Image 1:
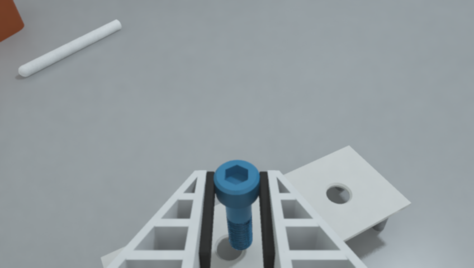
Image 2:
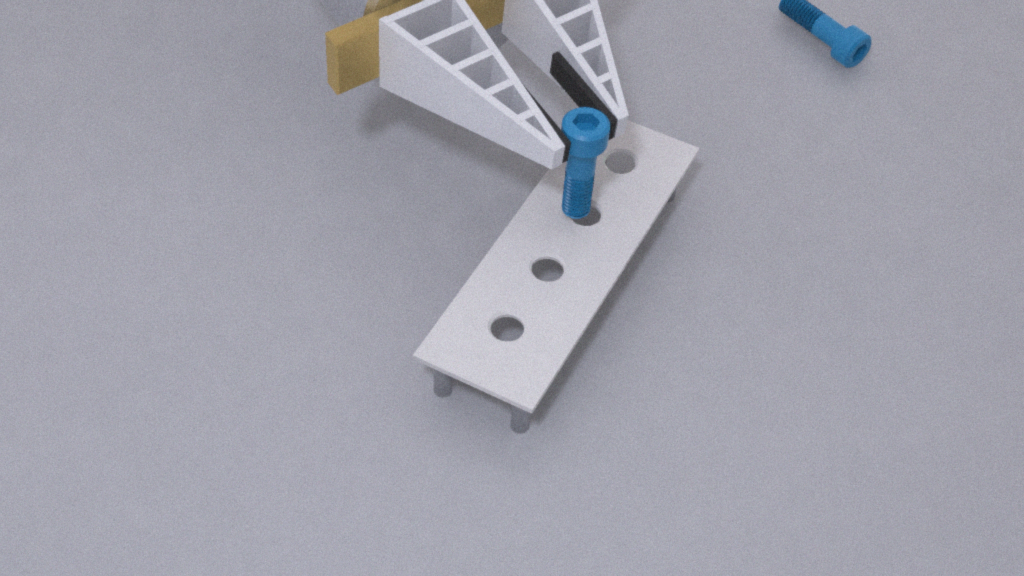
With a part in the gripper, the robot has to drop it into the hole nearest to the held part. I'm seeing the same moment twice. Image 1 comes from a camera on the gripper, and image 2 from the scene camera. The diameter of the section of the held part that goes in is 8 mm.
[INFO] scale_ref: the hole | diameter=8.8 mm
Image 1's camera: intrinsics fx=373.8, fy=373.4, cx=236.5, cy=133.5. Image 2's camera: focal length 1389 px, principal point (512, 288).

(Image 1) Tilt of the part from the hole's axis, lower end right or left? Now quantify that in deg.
0°
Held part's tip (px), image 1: (240, 240)
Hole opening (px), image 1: (229, 247)
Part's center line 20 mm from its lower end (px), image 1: (238, 203)
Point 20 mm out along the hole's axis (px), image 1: (226, 212)
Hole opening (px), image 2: (585, 212)
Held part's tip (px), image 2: (575, 208)
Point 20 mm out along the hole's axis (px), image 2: (591, 161)
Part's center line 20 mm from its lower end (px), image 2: (582, 157)
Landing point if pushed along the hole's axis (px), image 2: (574, 218)
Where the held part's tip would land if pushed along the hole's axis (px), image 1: (241, 246)
